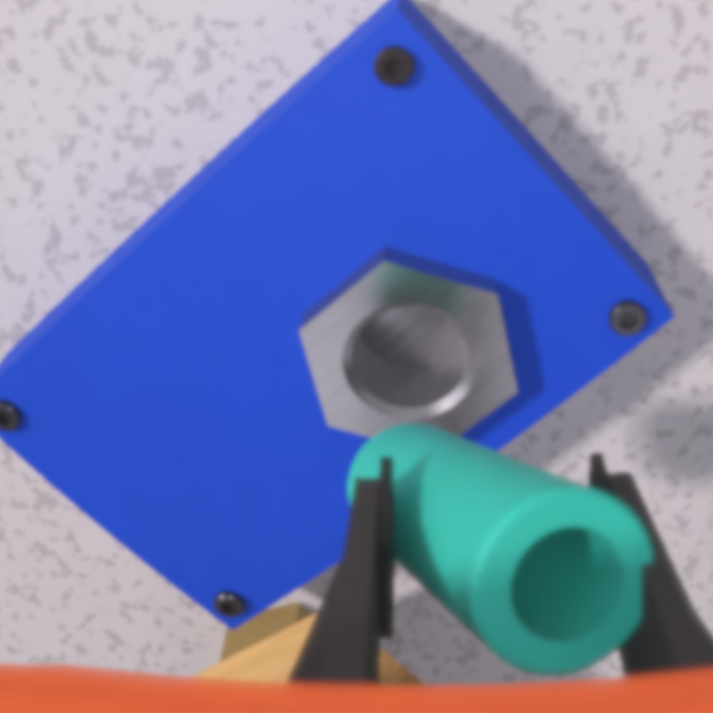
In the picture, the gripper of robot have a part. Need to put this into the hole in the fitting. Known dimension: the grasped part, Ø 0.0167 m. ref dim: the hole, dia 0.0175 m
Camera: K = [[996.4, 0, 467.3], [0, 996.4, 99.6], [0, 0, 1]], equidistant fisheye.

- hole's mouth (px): [409, 363]
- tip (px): [411, 486]
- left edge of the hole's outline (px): [351, 361]
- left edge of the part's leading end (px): [347, 487]
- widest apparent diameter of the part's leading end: 128 px
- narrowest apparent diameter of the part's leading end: 122 px
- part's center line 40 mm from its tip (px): [525, 559]
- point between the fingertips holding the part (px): [490, 504]
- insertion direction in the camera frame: [-0.04, -0.25, 0.97]
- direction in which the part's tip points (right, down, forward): [-0.31, 0.19, 0.93]
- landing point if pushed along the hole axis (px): [412, 387]

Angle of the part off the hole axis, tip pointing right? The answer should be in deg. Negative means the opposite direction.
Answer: -15.0

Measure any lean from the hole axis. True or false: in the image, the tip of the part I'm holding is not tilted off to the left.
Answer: False

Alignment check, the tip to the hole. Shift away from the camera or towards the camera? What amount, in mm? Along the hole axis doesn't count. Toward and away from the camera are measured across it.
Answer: towards, 4 mm

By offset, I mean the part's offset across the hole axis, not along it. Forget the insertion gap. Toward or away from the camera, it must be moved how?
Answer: Toward the camera

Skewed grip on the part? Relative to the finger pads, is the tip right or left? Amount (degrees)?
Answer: left, 15.7 degrees

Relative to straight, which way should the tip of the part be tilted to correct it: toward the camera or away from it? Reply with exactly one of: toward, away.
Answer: toward
